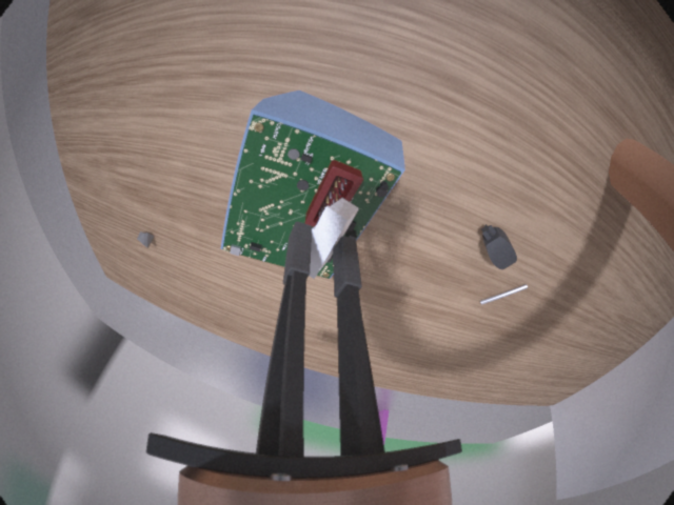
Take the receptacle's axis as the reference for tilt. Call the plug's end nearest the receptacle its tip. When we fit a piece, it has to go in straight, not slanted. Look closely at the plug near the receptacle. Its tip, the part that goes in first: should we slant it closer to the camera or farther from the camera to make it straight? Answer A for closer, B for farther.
A
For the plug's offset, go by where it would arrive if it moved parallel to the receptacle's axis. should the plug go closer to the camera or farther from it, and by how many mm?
closer to the camera, 3.5 mm
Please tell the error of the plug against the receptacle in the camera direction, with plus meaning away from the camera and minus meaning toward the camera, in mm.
+3.5 mm
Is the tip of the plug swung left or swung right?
It's swung right.
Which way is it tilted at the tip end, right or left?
right
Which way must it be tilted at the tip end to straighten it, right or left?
left
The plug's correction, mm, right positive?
-1.0 mm
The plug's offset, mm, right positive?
1.0 mm
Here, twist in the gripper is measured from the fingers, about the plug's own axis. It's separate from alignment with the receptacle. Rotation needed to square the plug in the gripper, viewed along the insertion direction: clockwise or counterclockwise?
Counterclockwise
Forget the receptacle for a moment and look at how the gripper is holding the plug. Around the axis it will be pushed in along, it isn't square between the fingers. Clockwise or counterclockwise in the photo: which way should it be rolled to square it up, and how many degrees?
counterclockwise, 2 degrees
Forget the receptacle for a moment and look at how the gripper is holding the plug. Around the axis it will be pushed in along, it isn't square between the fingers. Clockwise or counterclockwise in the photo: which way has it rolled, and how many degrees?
clockwise, 2 degrees
